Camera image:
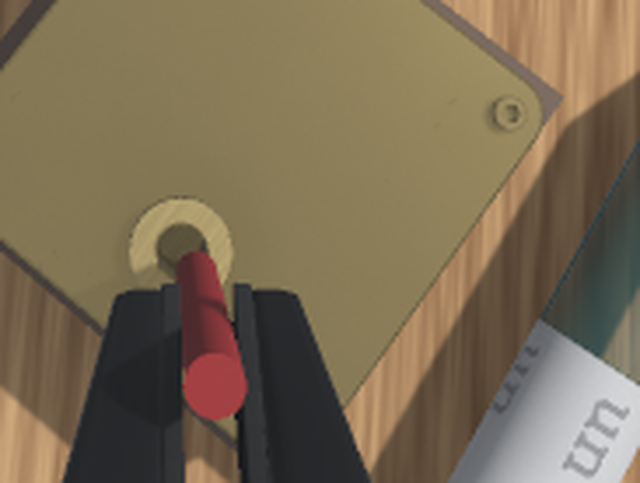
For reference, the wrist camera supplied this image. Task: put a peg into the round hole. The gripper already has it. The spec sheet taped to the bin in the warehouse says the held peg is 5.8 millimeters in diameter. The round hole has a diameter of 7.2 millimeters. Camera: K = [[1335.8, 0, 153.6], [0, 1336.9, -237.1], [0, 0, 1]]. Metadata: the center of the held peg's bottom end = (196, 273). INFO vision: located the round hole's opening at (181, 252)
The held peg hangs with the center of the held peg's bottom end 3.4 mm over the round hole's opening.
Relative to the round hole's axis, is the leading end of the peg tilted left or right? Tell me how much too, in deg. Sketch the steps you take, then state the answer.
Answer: Leading end at (196, 273)
50 mm back along its center line: (210, 357)
If it were straight, that would be at (212, 355)
The difference has a component of 1.6 px left
At about 9.92 px/mm, that's 1.6 / 9.92 = 0.2 mm
Its rear end leans asin(0.2 / 50) = 0° that way
Answer: 0°
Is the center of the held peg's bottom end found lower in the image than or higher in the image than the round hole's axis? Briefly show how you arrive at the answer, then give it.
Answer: Leading end at (196, 273), round hole at (181, 252)
Gap along the axis ≈ 3.4 mm
Pushed straight in, it lands at (195, 268)
Its miss has a component of 16.9 px down in the image
Scale that way ≈ 7.54 px/mm
Offset = 16.9 / 7.54 = 2.2 mm
Answer: lower
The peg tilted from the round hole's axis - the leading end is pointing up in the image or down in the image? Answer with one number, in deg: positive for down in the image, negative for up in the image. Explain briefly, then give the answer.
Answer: Leading end at (196, 273)
50 mm back along its center line: (210, 357)
If it were straight, that would be at (212, 355)
The difference has a component of 2.0 px down in the image
At about 10.63 px/mm, that's 2.0 / 10.63 = 0.2 mm
Its rear end leans asin(0.2 / 50) = 0° that way
Answer: 0
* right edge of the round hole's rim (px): (206, 252)
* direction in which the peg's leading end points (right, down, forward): [0.00, 0.20, 0.98]
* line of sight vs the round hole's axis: 8°
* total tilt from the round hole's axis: 0°
